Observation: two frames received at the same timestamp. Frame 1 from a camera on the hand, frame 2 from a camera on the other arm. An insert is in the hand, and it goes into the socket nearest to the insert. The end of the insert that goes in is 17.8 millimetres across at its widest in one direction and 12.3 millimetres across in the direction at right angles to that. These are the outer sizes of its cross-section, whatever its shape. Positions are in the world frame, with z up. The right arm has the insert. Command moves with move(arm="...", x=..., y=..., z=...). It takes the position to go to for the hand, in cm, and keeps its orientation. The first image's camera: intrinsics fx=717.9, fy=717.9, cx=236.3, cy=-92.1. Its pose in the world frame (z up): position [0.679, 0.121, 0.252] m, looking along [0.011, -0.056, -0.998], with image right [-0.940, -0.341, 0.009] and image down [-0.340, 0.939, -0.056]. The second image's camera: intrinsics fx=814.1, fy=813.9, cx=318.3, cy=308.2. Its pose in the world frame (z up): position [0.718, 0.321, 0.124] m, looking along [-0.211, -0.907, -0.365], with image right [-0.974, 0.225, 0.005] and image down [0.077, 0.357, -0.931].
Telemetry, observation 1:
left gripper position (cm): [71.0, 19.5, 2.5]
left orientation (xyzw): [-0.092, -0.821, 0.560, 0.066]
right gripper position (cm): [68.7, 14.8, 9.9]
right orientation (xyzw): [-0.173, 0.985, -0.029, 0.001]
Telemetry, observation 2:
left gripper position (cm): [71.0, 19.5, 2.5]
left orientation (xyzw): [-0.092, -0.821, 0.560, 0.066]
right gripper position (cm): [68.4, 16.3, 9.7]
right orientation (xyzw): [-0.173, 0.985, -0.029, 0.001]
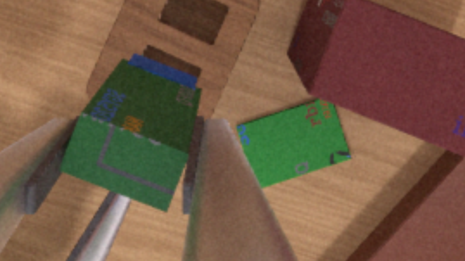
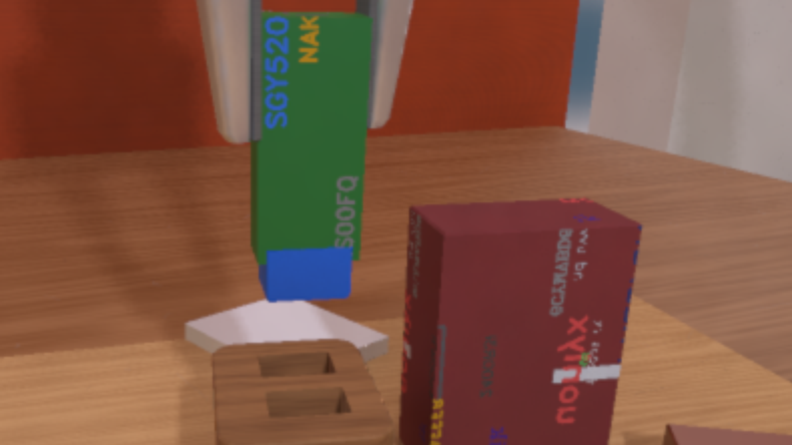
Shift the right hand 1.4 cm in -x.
move(arm="right", x=67.0, y=16.3, z=9.7)
